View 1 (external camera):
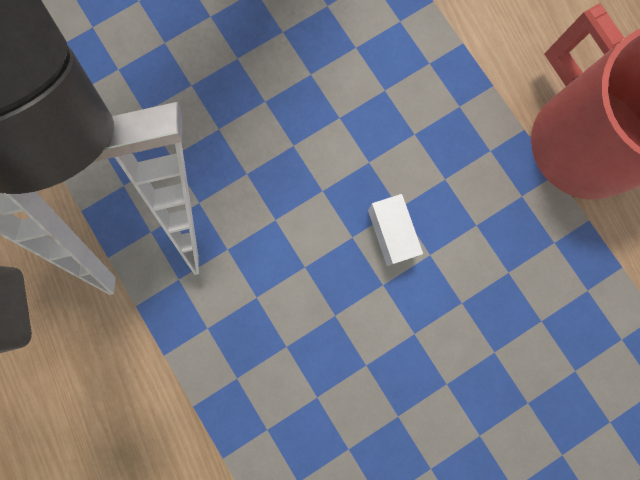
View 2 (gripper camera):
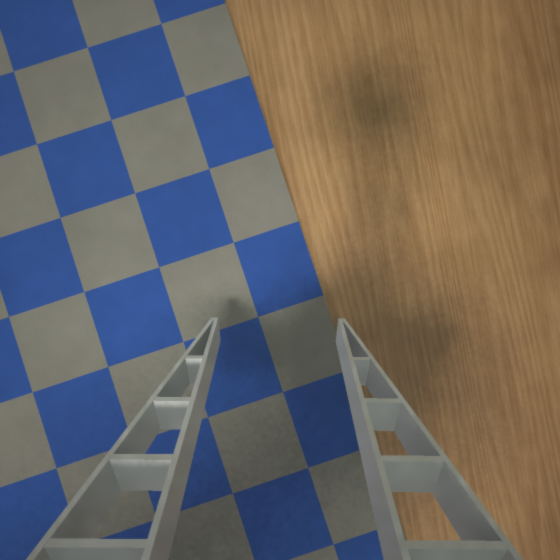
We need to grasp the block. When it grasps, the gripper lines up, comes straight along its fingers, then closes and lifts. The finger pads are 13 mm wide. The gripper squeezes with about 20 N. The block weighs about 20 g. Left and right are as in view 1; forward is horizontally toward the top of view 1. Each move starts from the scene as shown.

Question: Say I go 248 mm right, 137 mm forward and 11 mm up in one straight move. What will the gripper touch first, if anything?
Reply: The mug

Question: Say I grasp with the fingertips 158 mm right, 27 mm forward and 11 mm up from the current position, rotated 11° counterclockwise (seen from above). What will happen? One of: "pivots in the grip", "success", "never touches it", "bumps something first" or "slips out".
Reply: success

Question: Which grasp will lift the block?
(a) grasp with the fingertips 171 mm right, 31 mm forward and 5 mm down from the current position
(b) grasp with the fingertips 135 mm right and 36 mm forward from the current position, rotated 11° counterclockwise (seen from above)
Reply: (a)

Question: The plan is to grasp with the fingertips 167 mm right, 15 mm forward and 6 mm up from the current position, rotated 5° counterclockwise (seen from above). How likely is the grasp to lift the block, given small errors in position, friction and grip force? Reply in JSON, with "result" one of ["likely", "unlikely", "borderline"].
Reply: {"result": "likely"}

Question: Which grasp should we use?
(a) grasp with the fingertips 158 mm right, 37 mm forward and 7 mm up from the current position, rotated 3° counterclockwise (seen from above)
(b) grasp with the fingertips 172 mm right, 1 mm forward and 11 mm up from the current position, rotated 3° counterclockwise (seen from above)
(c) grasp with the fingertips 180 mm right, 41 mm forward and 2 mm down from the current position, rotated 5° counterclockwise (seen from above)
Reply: (a)
